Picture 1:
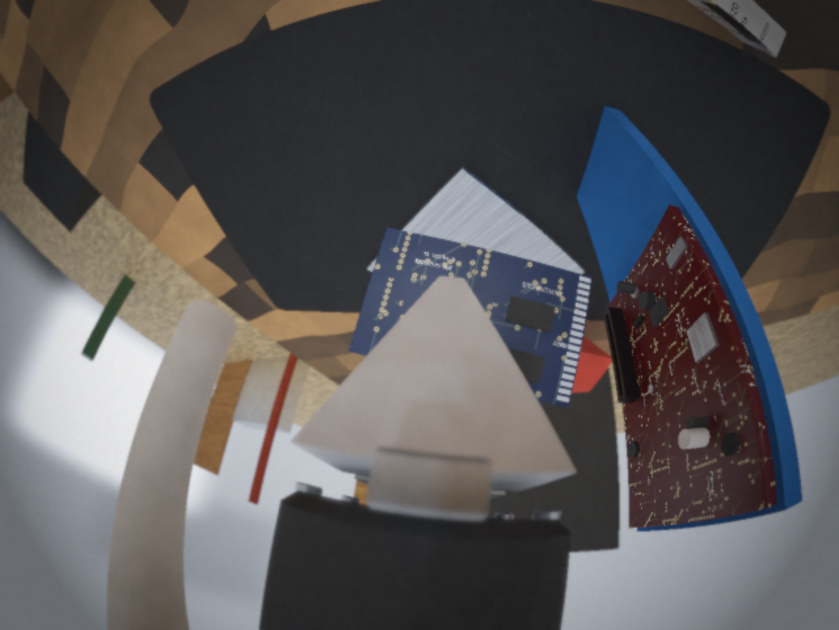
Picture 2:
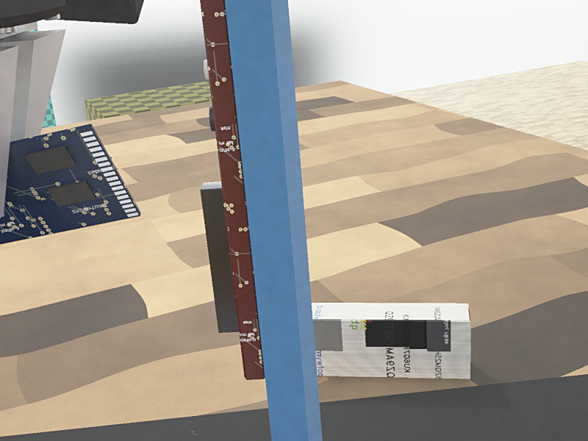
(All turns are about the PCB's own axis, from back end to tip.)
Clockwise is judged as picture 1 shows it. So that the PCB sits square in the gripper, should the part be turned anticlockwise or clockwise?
anticlockwise
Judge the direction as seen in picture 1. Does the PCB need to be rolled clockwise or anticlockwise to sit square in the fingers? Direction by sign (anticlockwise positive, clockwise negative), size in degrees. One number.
+24
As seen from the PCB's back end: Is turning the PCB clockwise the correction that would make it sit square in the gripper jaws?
no
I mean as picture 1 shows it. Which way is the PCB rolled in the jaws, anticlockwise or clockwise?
clockwise
